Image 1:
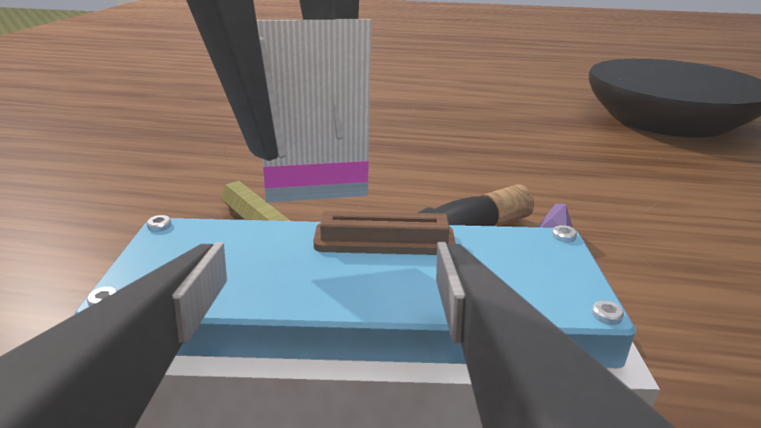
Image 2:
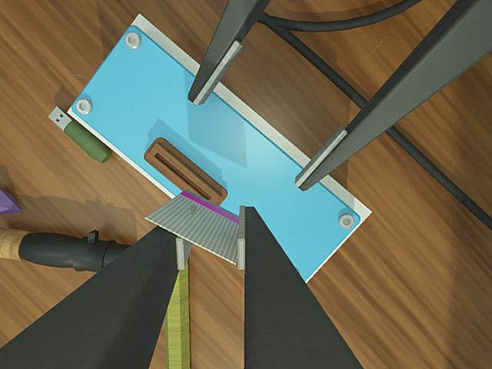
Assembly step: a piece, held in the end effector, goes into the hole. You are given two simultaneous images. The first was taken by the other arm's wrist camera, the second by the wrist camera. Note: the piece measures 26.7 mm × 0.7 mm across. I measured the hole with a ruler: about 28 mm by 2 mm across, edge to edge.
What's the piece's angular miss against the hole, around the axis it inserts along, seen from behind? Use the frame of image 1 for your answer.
13 degrees counterclockwise
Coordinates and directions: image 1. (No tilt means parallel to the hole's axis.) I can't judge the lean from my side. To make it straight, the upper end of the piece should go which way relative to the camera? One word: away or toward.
toward
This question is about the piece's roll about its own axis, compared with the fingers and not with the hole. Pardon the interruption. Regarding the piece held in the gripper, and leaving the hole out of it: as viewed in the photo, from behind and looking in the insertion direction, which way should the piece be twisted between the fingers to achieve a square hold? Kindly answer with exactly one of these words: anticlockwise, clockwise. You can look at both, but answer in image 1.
anticlockwise
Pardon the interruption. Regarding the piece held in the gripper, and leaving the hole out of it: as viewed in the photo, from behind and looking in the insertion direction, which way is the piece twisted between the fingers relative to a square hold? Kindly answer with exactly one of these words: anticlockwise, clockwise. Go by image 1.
clockwise
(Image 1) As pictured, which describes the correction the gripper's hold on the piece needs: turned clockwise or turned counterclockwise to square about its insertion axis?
It needs to be turned counterclockwise.
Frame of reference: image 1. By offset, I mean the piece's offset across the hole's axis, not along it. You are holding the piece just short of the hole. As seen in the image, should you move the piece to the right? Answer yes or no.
Yes
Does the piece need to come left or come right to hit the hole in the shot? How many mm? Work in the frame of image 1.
Right, 17.8 mm
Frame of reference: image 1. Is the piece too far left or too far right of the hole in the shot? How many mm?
Left, 17.8 mm
